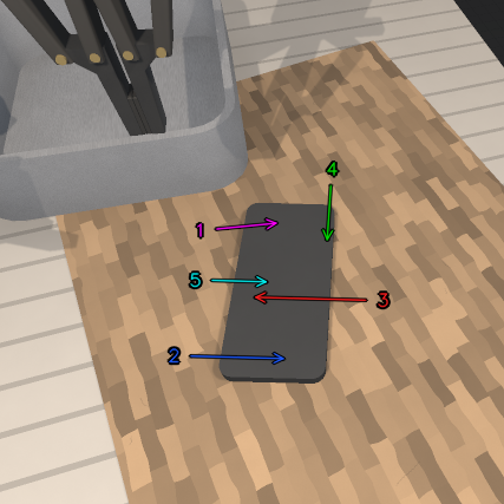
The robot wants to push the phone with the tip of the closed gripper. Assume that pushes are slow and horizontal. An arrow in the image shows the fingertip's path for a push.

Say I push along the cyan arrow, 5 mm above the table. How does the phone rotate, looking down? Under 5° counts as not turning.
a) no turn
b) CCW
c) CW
a
